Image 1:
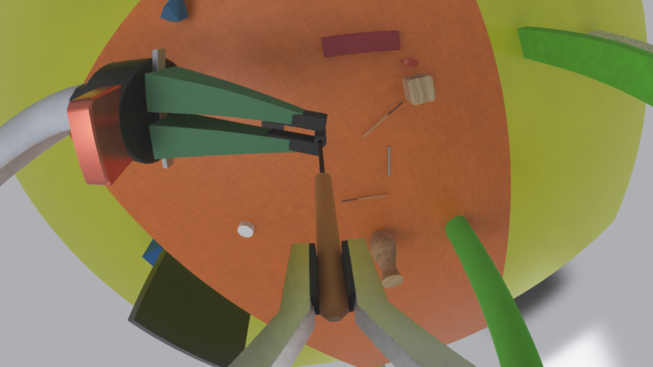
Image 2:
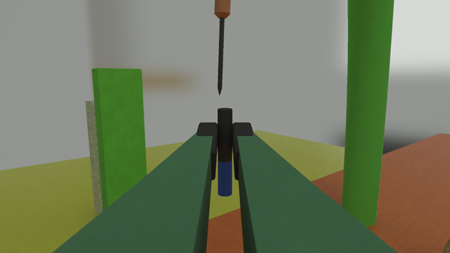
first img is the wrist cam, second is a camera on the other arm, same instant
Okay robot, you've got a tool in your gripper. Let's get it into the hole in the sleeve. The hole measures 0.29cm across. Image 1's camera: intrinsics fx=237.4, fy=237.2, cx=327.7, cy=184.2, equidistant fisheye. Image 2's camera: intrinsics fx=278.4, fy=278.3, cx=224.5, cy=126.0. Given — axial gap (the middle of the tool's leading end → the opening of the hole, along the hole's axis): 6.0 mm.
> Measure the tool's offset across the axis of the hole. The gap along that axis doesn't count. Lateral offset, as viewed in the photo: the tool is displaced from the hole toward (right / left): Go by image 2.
Left

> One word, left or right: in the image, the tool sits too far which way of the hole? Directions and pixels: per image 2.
left

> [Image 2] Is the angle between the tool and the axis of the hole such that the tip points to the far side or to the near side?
Near side

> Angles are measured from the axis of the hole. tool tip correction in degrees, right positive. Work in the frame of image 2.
2
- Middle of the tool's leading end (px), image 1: [319, 142]
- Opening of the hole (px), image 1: [320, 142]
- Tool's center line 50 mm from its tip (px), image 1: [325, 203]
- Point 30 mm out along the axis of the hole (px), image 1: [320, 168]
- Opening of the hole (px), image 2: [225, 108]
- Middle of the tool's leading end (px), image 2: [219, 95]
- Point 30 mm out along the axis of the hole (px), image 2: [225, 40]
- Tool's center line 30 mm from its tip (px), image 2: [221, 26]
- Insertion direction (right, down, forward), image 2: [0.00, 0.98, 0.18]
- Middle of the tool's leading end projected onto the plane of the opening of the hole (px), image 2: [219, 108]
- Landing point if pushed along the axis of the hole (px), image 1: [320, 138]

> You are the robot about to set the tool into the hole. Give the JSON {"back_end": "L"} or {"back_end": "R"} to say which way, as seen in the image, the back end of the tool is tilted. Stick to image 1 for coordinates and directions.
{"back_end": "R"}

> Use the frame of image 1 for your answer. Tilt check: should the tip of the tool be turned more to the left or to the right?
right

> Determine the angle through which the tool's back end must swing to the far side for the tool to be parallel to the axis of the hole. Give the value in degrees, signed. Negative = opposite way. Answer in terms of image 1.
-2

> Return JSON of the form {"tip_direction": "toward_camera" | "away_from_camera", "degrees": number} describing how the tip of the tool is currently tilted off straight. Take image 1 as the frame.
{"tip_direction": "toward_camera", "degrees": 2}
